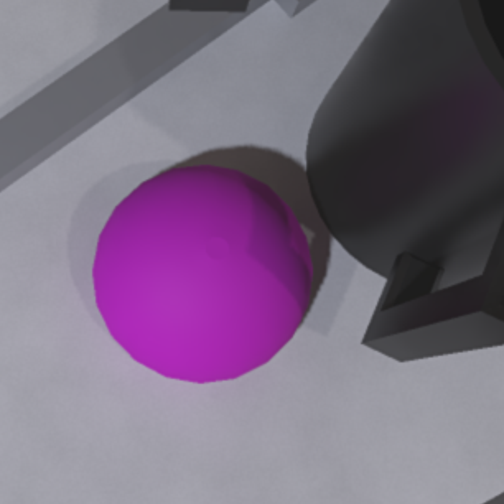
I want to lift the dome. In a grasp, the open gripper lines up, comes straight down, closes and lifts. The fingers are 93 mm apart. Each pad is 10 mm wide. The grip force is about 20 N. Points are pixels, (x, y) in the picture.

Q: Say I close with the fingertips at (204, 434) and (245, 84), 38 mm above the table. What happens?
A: The fingers miss it, and close on air.
